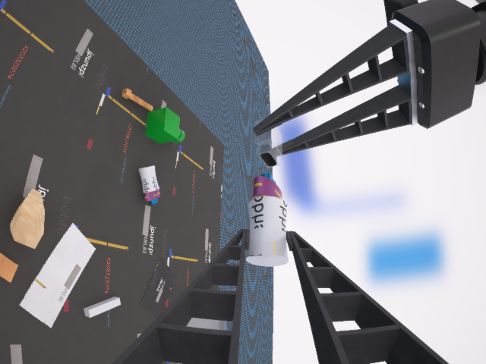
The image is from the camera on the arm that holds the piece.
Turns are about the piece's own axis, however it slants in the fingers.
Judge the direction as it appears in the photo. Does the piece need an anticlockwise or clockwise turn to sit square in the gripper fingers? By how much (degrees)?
Clockwise, 28°

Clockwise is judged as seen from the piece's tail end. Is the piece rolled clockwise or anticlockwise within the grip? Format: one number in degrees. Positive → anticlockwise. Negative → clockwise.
28

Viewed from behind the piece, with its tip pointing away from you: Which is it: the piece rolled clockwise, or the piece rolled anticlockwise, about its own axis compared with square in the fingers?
Anticlockwise

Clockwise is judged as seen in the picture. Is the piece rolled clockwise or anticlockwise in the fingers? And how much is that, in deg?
Anticlockwise, 28°
